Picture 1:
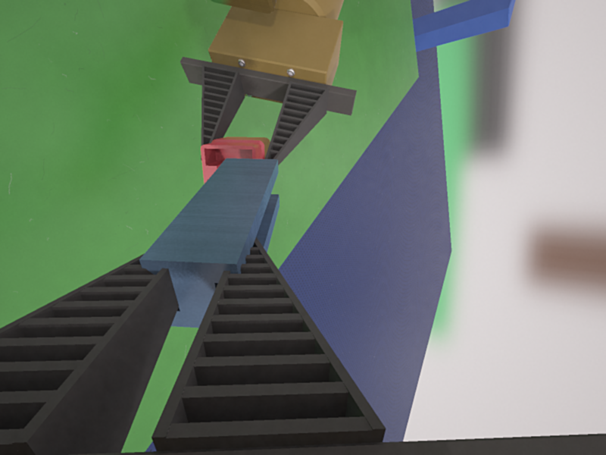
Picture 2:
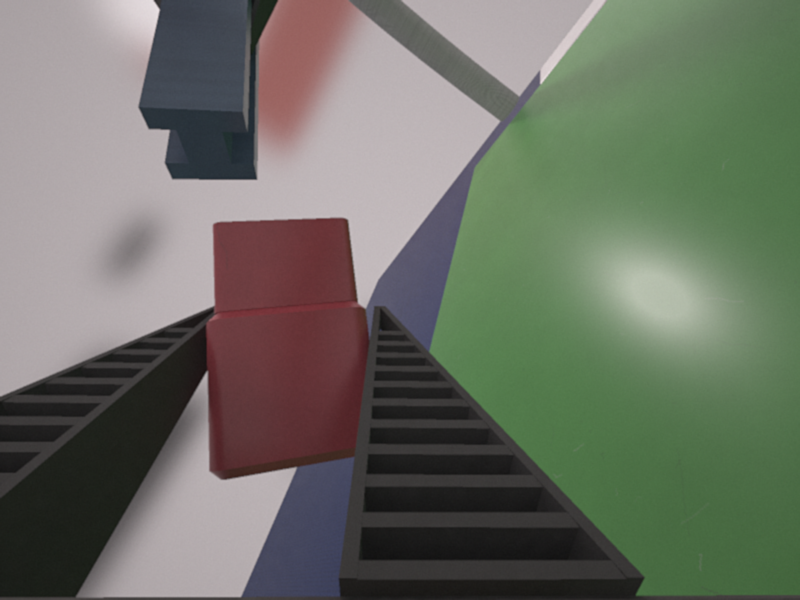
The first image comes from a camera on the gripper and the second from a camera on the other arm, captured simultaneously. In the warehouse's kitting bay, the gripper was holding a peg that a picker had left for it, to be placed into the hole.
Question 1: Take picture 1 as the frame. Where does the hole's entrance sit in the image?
[229, 173]

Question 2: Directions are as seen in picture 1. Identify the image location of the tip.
[254, 182]

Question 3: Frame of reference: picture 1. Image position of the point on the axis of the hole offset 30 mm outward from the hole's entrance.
[212, 184]

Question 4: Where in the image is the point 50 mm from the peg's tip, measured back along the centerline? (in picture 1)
[222, 246]

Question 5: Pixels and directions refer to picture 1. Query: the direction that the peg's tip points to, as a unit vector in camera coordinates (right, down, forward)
[0.06, -0.53, 0.85]

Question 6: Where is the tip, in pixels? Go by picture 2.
[205, 148]

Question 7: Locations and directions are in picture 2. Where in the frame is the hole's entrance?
[287, 246]

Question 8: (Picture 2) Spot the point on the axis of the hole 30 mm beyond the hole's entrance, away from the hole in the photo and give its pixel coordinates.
[280, 147]

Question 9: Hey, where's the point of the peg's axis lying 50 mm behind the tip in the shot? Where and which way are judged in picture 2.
[215, 37]

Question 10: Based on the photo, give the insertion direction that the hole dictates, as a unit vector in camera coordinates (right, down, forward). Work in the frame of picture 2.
[0.14, 0.96, -0.25]

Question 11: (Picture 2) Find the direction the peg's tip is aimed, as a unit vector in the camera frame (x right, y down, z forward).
[0.15, 0.88, -0.44]

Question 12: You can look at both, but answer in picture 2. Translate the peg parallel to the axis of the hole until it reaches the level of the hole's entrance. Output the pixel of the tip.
[207, 249]

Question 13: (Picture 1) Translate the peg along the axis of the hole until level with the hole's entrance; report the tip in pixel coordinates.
[263, 172]

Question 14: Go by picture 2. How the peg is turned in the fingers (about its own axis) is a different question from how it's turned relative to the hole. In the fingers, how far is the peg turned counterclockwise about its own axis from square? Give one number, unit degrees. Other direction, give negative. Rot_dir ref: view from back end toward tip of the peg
1

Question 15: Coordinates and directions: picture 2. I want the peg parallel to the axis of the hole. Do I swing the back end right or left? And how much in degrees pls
Left, 3 degrees

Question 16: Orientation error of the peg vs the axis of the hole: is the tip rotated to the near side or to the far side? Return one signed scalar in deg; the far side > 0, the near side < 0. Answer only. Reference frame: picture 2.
-11

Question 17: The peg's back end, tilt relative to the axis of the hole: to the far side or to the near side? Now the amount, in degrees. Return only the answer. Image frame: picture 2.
Far side, 11 degrees

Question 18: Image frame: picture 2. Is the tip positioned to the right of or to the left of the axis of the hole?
Left

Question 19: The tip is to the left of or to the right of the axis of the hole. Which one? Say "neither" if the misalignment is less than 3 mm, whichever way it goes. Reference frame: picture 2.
Left

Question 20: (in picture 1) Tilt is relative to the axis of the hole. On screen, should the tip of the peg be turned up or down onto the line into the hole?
down

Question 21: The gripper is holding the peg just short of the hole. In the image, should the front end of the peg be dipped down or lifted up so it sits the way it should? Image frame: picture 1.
down
